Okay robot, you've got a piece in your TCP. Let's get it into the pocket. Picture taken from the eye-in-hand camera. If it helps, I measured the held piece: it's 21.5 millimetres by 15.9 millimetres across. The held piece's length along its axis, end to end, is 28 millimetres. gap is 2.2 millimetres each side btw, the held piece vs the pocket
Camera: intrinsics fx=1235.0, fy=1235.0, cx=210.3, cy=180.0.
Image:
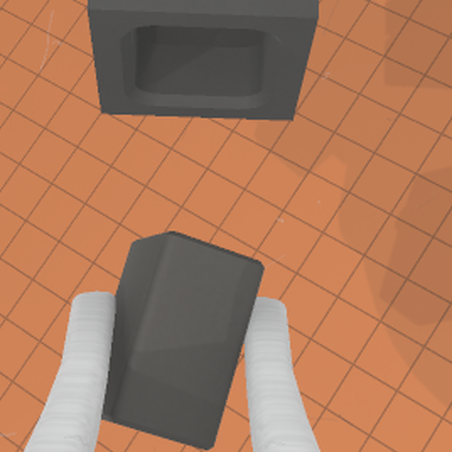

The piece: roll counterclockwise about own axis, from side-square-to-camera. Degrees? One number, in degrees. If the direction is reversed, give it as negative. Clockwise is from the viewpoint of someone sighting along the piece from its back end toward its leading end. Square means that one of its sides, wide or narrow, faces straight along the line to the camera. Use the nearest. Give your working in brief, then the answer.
Across its leading end, its midline runs from (153, 235) to (239, 265)
Square to the camera, that would run from (151, 236) to (242, 264)
So it's rolled about 16° clockwise
So: -16
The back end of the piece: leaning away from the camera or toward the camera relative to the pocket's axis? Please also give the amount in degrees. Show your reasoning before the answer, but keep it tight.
If it were straight, the piece would be seen about 74° from end-on
It's seen about 81° from end-on
Its back end leans 81 - 74 = 7° away from the camera, so its leading end points toward the camera
So: Away, 7°
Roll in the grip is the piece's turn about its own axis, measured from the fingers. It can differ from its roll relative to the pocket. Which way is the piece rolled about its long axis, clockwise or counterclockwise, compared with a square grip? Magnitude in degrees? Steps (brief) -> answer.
Across its leading end, its midline runs from (153, 235) to (239, 265)
Square in the fingers, that would run from (151, 237) to (242, 263)
So it's rolled about 18° clockwise
So: Clockwise, 18°
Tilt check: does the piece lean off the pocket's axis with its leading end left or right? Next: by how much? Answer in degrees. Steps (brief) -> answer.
Leading end at (197, 250)
20 mm back along its center line: (158, 378)
If it were straight, that would be at (192, 382)
The difference has a component of 34.4 px left
At about 6.8 px/mm, that's 34.4 / 6.8 = 5.1 mm
Its back end leans asin(5.1 / 20) = 15° that way, so its leading end points right
So: Right, 15°
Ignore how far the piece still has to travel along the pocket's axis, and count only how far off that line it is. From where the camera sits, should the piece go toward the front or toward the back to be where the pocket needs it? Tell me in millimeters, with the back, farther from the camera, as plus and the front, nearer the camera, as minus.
-9.6 mm
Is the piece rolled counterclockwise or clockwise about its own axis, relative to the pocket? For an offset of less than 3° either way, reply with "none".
Clockwise
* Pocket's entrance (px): (199, 70)
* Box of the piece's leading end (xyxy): [135, 230, 263, 268]
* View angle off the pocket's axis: 65°
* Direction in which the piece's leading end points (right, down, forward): [0.28, -0.94, 0.21]
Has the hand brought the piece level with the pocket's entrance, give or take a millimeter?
No
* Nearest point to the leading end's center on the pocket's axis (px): (194, 231)
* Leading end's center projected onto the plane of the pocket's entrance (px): (201, 95)
